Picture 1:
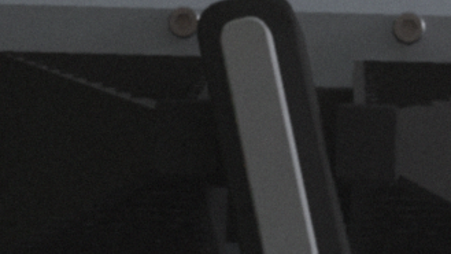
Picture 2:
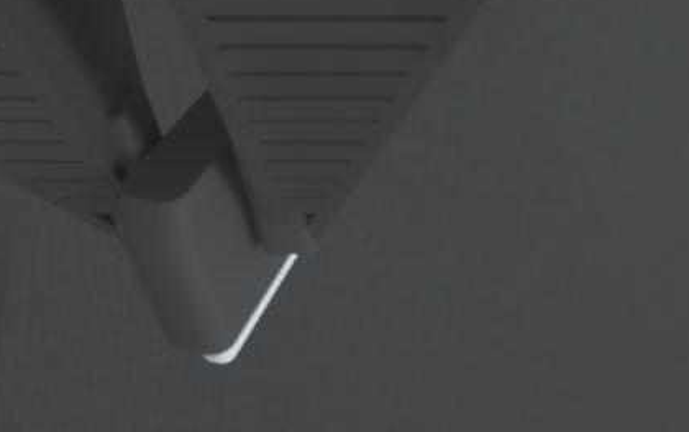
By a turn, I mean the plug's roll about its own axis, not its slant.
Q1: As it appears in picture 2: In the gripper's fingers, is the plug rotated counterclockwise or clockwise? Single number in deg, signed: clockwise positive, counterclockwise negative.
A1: 14
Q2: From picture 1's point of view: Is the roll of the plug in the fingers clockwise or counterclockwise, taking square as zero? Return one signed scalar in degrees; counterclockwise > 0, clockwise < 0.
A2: 14
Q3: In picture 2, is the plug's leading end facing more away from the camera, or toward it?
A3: Away
